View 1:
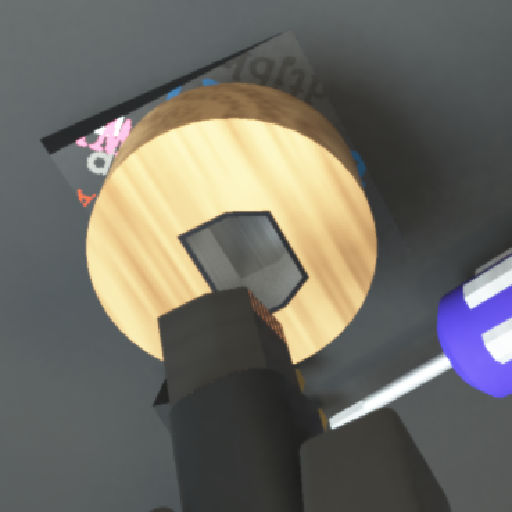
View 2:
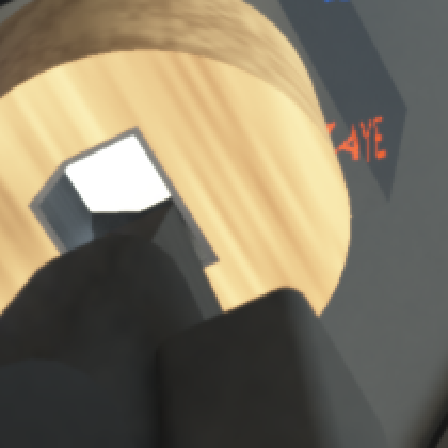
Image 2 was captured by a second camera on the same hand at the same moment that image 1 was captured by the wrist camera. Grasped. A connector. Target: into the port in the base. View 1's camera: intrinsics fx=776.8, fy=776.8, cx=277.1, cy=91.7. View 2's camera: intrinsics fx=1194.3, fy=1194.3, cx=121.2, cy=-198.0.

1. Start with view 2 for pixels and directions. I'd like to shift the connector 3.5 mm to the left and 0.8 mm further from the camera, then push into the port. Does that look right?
No. Tilt the connector's back end 11 degrees to the right and 23 degrees further from the camera, pivoting on its leading end. Then make that move, and guide it straight in.
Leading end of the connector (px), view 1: (225, 323)
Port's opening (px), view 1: (248, 264)
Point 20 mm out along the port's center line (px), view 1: (247, 335)
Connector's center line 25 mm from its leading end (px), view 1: (263, 488)
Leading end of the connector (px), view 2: (155, 311)
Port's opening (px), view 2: (118, 223)
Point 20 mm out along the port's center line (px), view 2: (123, 350)
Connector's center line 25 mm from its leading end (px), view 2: (107, 415)
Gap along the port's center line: 15.7 mm
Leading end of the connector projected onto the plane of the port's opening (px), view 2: (147, 215)
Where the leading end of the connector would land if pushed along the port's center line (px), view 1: (228, 269)
